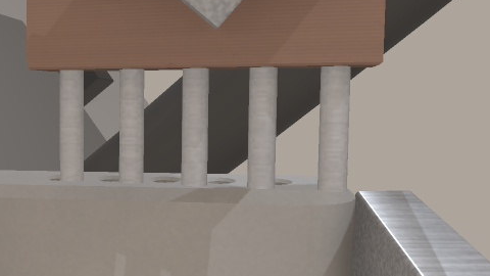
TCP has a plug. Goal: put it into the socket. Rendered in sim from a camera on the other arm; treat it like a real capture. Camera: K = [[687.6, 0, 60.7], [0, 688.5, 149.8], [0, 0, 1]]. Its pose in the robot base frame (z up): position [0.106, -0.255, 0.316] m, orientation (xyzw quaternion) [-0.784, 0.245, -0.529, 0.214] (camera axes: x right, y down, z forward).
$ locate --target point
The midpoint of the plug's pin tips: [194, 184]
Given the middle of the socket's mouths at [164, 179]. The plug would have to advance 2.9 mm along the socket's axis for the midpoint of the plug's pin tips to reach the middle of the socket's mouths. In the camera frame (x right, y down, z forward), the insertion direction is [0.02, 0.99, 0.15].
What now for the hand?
Swing the plug's tail end 4° closer to the camera, pivoting on its leading end. Twist it 9° counterclockwise, as seen from its tail end. Shift the plug 3.9 mm left and 17.7 mm farther from the camera. Then guide it straight in.
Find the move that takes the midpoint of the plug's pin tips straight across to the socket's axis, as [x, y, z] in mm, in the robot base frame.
[16.8, 4.1, -5.3]
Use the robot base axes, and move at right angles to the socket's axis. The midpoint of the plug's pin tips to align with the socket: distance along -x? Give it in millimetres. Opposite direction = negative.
-16.8
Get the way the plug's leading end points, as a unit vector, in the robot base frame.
[-0.08, -0.78, -0.62]
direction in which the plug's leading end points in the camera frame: [0.00, 1.00, 0.08]
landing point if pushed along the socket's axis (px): [193, 207]
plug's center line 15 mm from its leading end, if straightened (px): [195, 63]
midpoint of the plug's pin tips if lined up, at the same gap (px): [165, 160]
